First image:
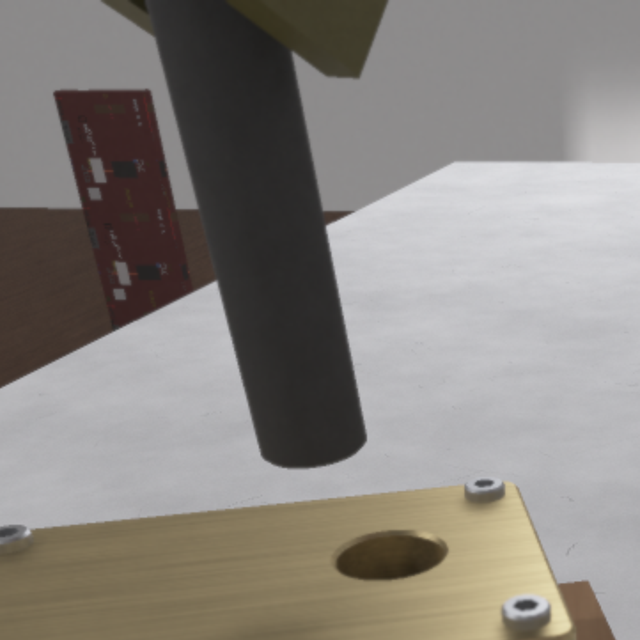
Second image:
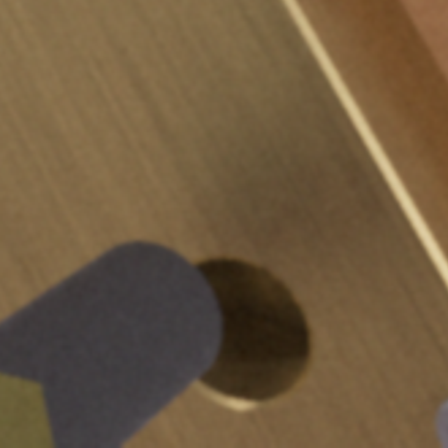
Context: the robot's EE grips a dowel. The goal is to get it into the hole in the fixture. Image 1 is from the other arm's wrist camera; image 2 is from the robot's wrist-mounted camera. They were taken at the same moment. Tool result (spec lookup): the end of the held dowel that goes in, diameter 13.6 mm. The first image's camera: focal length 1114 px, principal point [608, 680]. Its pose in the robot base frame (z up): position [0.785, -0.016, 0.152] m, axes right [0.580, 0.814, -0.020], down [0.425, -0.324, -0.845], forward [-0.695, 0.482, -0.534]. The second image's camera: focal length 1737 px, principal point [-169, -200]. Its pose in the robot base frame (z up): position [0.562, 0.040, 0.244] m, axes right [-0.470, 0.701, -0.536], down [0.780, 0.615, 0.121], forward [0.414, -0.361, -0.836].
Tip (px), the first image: [315, 449]
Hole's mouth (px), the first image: [389, 554]
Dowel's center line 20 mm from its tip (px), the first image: [279, 291]
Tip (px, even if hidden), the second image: [154, 311]
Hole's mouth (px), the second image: [234, 332]
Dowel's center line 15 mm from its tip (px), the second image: [78, 369]
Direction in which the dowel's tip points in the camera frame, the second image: [0.57, -0.09, 0.81]
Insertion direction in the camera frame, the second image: [0.54, -0.12, 0.84]
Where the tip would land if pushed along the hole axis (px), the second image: [211, 255]
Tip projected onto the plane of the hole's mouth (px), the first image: [332, 554]
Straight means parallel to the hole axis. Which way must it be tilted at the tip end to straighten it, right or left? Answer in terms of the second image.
left
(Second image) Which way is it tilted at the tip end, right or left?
right
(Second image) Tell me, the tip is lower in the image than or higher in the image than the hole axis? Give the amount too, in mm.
7.4 mm higher
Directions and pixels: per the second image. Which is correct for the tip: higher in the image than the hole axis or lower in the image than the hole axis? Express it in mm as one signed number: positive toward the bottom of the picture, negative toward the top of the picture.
-7.4
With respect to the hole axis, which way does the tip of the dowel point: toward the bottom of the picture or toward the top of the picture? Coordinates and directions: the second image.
Down
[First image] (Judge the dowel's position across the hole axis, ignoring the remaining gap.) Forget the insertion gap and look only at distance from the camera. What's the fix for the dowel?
Move it toward the camera.
